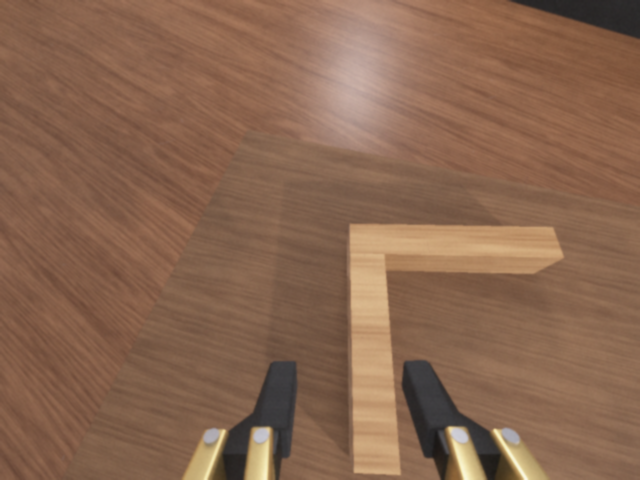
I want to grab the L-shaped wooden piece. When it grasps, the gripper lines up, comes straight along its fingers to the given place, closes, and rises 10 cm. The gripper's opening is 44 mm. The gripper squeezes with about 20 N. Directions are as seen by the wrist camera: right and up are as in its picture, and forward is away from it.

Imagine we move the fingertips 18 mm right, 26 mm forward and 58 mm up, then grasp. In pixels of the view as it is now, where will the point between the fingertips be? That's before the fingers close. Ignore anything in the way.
[380, 237]

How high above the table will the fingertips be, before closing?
69 mm

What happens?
The fingers miss it, and close on air.

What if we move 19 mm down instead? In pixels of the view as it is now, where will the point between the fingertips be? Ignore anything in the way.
[349, 418]

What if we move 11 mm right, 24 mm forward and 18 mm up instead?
[366, 315]
